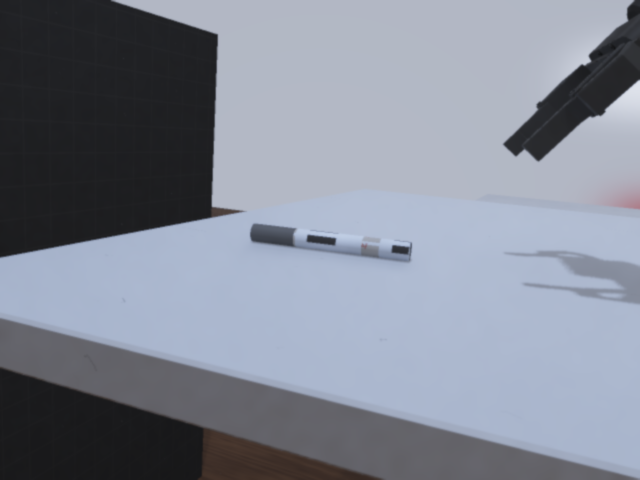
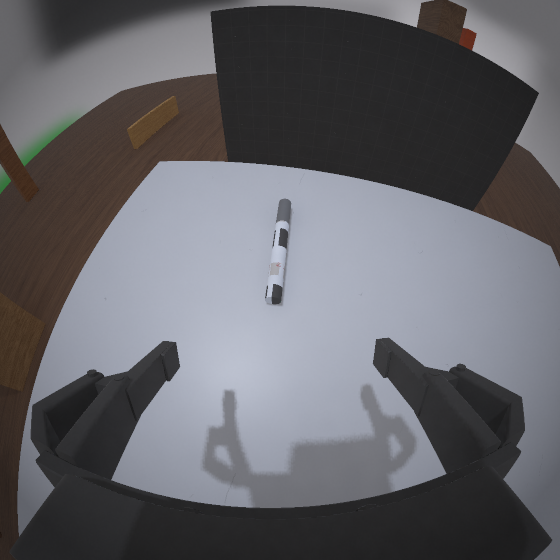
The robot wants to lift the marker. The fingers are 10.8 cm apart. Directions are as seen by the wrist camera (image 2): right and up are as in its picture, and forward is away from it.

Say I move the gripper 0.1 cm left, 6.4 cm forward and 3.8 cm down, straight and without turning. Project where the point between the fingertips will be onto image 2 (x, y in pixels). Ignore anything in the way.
[276, 377]

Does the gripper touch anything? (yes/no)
no

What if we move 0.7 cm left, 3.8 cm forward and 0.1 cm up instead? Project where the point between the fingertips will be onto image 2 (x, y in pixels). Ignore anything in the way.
[266, 338]

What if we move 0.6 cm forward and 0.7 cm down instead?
[276, 366]
